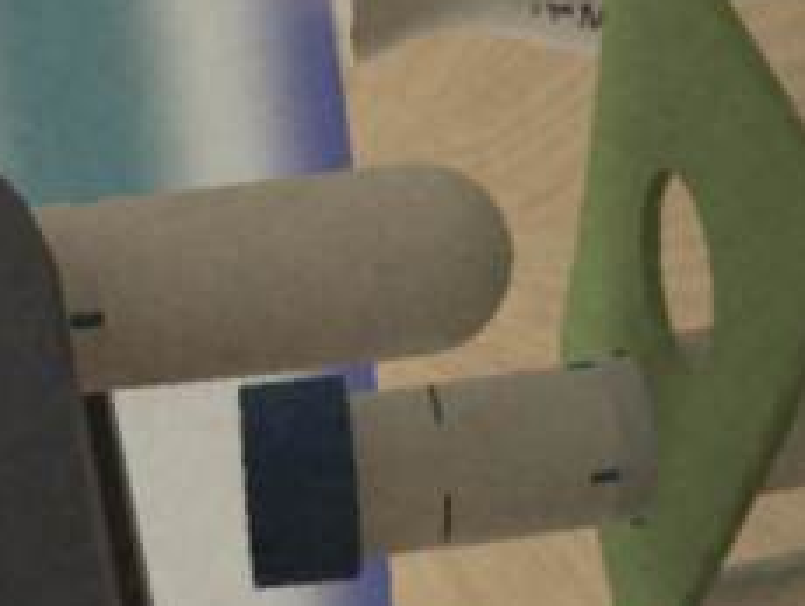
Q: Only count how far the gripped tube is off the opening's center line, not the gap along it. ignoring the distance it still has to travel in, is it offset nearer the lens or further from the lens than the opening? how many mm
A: further from the lens, 2 mm

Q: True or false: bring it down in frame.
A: True
